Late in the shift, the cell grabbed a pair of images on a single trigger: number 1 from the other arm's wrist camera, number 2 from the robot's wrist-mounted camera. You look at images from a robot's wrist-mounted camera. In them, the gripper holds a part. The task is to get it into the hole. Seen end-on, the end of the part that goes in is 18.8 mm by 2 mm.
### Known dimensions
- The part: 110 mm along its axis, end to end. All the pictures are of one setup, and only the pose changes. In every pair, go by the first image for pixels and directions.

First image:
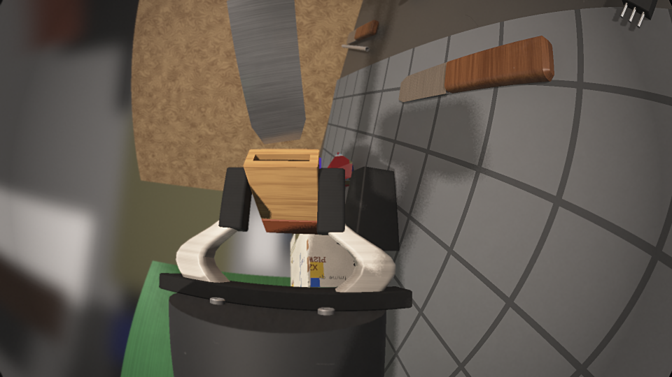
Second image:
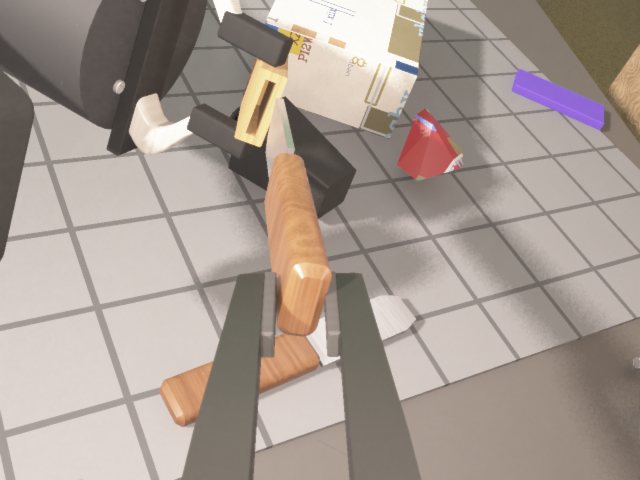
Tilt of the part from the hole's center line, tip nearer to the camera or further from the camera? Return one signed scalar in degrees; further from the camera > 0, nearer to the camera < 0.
-4.8
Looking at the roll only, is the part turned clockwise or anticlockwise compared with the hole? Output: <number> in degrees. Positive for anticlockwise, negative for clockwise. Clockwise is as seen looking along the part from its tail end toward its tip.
8.7
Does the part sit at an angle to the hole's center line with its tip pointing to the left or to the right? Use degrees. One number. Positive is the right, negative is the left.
2.6
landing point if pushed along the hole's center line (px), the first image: x=283, y=149

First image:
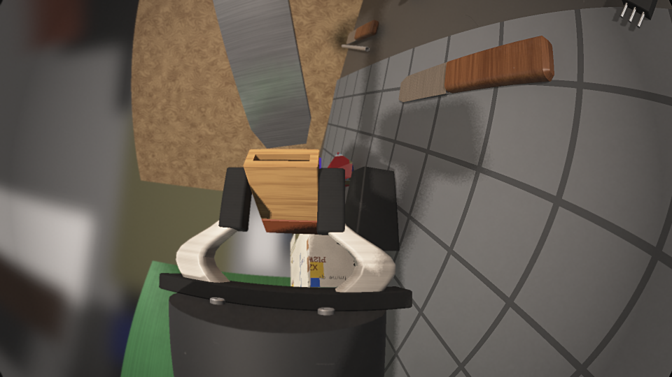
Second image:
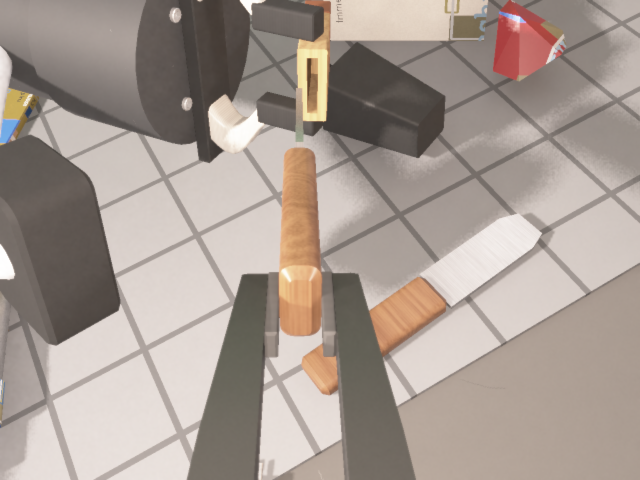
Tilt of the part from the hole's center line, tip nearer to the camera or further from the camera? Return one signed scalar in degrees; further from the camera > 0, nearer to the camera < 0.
-5.8
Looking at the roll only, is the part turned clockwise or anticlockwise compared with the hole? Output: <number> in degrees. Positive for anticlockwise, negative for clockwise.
0.0
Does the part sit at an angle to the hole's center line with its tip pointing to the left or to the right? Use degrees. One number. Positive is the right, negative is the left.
7.3
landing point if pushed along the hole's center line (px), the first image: x=289, y=164

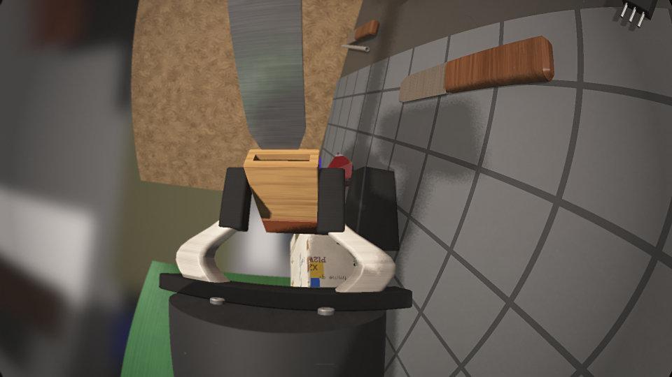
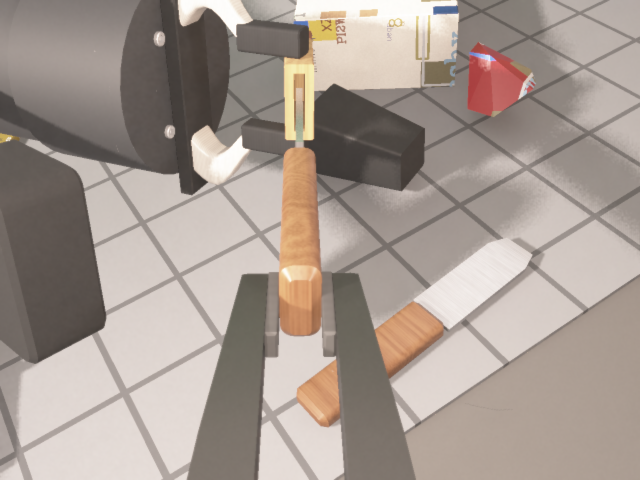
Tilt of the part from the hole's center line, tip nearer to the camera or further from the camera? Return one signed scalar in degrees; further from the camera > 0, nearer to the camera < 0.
0.0
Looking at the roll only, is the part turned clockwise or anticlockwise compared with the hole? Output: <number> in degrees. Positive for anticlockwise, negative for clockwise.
0.0
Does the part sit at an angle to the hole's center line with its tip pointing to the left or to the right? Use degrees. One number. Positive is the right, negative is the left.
0.0
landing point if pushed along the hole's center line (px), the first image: x=281, y=157

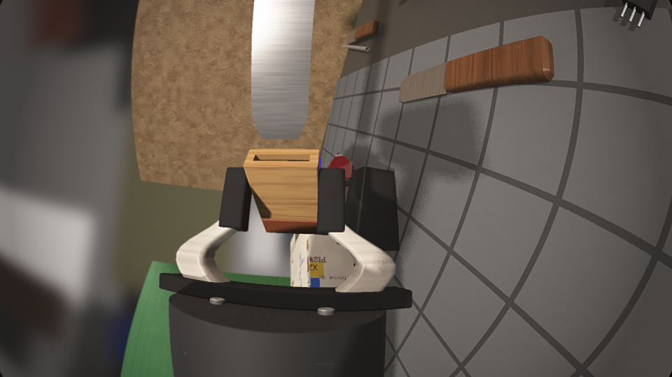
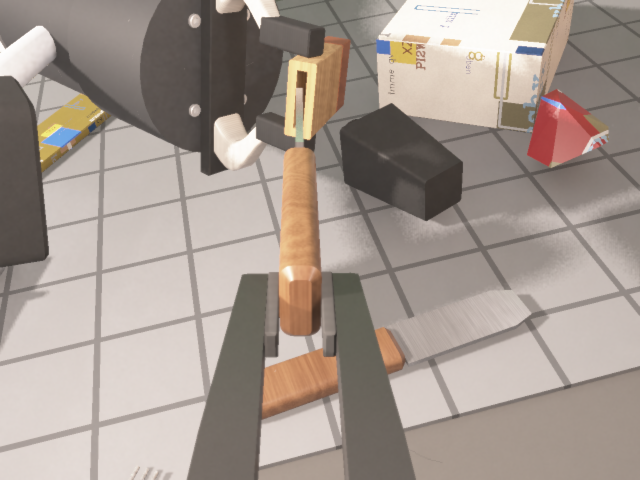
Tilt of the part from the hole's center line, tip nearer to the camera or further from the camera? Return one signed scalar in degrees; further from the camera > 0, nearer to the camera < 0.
-18.1
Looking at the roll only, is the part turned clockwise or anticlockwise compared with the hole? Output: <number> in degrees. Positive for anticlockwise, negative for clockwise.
4.1
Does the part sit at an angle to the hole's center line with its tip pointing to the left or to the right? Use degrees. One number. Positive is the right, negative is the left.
-7.1
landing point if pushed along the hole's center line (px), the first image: x=282, y=153
